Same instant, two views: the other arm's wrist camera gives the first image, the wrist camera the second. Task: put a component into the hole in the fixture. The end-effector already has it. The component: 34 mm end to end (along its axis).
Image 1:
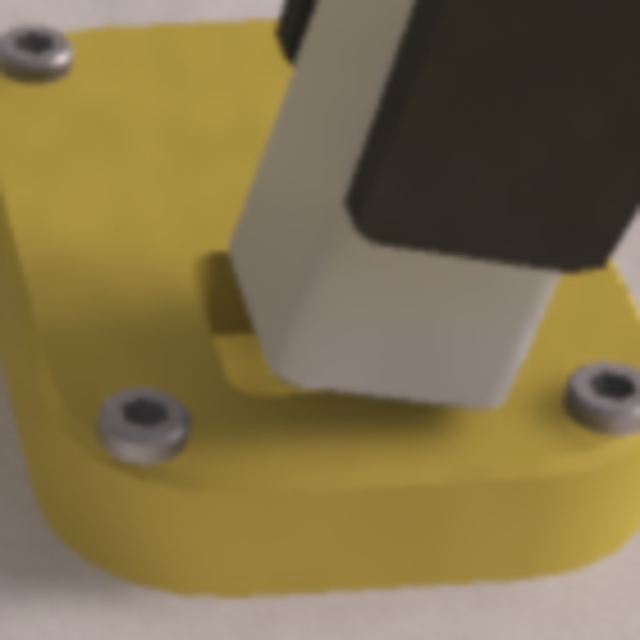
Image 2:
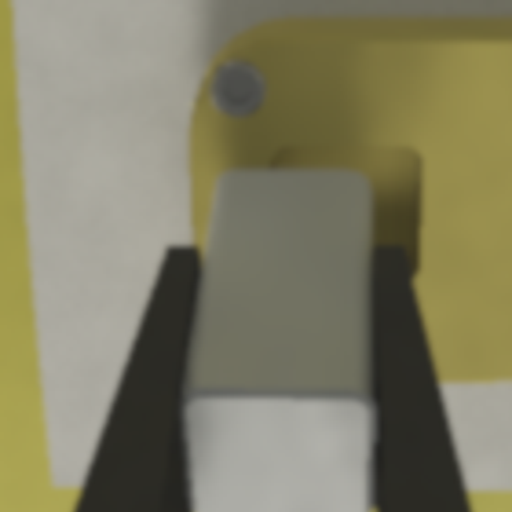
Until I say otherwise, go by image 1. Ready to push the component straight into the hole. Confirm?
No. Tilt the component's tail end 12.2° left and 2.9° to the near side, pivoting on its tip. Move the component 0.21 cm left and 0.52 cm to the far side. Then slide it straight in.
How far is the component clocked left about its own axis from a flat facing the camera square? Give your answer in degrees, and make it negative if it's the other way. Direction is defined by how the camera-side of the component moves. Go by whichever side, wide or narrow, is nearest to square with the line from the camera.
-25.7
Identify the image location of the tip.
(361, 327)
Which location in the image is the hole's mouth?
(329, 316)
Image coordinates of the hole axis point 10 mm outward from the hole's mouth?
(345, 188)
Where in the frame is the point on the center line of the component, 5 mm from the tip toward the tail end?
(387, 263)
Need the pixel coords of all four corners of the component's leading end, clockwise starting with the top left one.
(229, 246), (440, 274), (498, 412), (277, 384)
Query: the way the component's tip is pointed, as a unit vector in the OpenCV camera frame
[-0.22, 0.77, 0.60]
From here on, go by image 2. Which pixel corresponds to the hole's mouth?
(346, 216)
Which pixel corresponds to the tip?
(294, 231)
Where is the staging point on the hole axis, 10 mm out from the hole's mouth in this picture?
(348, 253)
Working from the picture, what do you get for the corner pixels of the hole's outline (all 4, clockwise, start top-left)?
(270, 145), (423, 145), (419, 284), (273, 284)
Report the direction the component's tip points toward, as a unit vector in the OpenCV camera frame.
[0.02, -0.46, 0.89]
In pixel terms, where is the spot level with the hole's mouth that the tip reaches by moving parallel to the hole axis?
(294, 220)
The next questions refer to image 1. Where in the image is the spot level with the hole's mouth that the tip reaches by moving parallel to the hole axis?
(356, 366)
